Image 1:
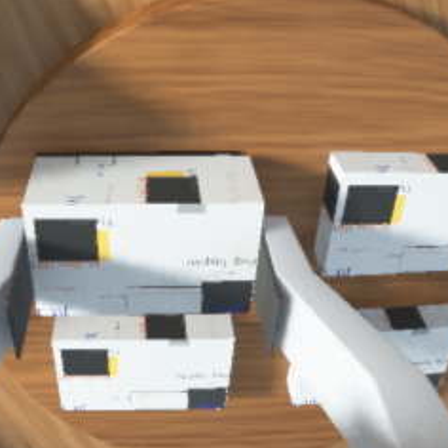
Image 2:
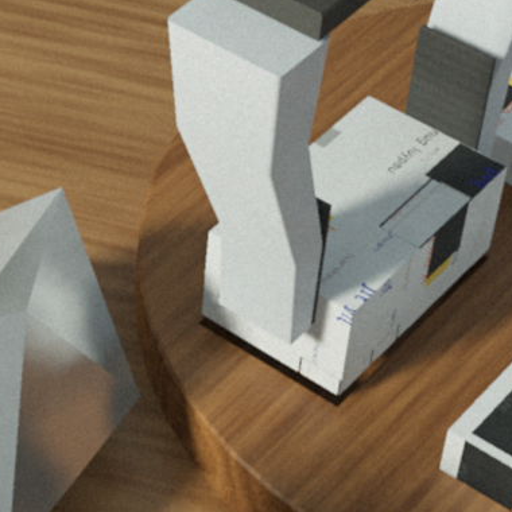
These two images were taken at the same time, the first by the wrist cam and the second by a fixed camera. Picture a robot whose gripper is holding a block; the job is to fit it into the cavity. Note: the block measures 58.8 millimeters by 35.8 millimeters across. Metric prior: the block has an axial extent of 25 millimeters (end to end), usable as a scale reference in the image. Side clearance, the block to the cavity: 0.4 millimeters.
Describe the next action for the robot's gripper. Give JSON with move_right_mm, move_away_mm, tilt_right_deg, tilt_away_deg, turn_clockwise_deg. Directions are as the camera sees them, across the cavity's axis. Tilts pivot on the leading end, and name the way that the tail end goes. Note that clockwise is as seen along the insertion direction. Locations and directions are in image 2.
{"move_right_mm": 0.0, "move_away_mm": -0.4, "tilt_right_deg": 0, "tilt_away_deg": 0, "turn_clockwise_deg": 0}
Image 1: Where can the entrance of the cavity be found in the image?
[141, 207]
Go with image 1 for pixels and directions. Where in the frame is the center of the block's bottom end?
[143, 211]
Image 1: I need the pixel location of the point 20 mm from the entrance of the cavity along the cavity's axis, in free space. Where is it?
[142, 247]
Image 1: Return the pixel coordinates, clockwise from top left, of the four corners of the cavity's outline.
[35, 152], [247, 150], [238, 256], [46, 257]
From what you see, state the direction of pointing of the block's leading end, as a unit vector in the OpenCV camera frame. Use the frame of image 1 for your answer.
[-0.01, -0.54, 0.84]
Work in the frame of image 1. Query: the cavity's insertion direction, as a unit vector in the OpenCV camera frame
[-0.01, -0.54, 0.84]
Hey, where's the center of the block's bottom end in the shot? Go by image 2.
[347, 280]
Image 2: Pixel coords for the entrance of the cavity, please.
[346, 289]
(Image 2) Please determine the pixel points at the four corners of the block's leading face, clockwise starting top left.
[201, 313], [355, 177], [489, 248], [338, 395]
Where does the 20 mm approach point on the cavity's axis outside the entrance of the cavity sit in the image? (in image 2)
[356, 224]
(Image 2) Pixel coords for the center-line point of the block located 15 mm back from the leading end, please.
[355, 231]
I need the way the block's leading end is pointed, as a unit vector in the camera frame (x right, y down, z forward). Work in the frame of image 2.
[0.00, 0.73, 0.68]
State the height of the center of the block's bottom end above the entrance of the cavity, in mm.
3 mm
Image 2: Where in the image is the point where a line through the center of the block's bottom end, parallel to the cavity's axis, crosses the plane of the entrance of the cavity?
[346, 288]
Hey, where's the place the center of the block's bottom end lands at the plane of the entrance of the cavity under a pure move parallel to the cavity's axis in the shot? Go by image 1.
[143, 206]
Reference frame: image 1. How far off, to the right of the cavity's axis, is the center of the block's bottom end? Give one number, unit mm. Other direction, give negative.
0
